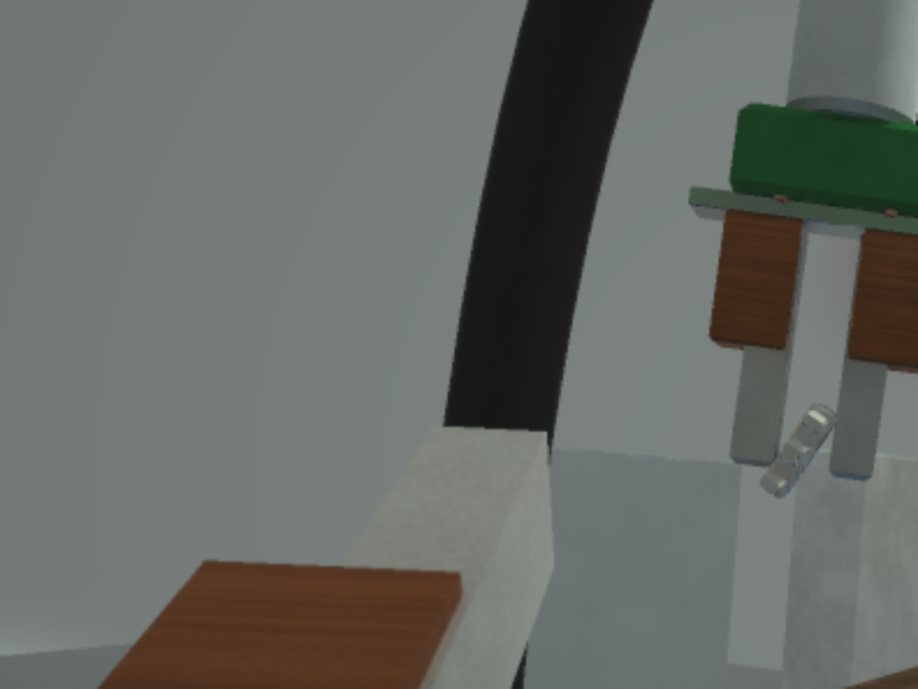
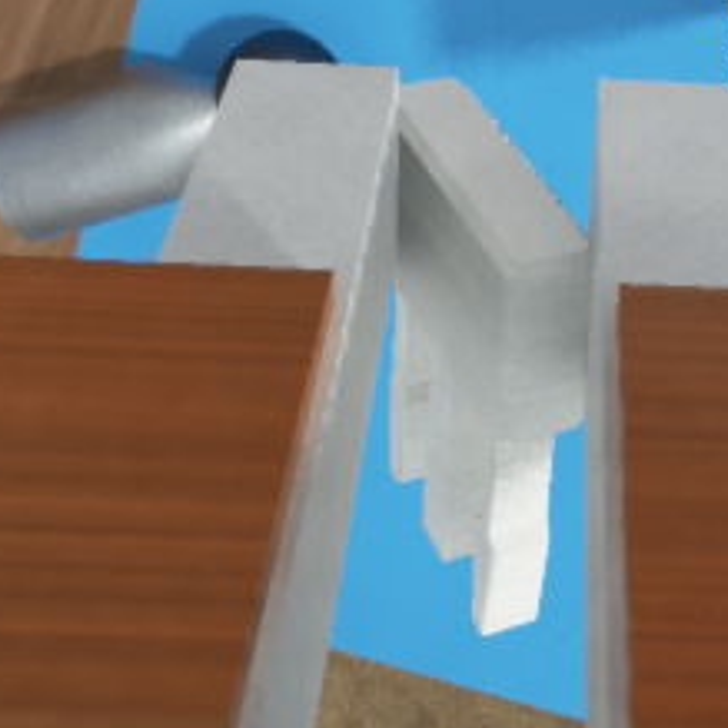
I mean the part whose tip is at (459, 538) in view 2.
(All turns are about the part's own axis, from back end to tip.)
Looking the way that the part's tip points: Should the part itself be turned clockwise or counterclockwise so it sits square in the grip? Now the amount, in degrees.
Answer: Clockwise, 26 degrees
